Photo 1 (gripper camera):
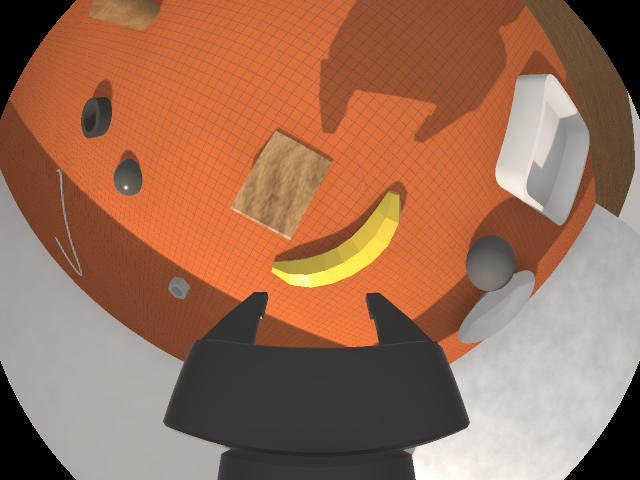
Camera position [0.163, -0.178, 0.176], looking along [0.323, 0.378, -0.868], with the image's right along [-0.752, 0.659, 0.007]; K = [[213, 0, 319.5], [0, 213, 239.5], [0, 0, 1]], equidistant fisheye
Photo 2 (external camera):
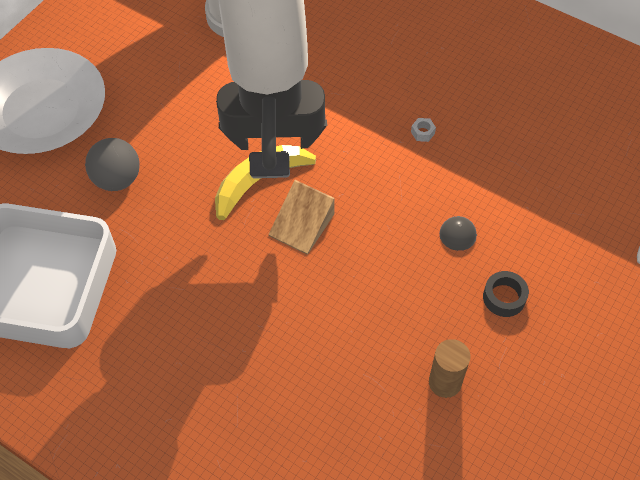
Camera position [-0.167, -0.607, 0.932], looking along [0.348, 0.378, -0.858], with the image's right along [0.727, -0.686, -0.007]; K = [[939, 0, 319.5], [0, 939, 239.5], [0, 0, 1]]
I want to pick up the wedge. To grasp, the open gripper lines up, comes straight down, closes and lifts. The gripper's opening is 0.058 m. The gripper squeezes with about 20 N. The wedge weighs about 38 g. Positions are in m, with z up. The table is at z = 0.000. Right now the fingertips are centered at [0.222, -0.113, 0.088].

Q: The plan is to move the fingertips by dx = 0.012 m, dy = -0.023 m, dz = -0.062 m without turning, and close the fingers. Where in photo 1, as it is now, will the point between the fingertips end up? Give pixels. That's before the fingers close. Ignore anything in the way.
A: [287, 232]

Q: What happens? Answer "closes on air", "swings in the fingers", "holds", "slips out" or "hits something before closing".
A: slips out

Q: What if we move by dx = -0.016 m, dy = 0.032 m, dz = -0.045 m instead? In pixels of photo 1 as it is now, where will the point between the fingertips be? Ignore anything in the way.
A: [358, 267]

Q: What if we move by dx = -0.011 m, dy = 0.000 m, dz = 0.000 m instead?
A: [330, 287]

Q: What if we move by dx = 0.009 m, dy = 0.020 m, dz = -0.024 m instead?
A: [325, 293]

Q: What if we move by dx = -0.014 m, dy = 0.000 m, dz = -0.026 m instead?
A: [333, 257]
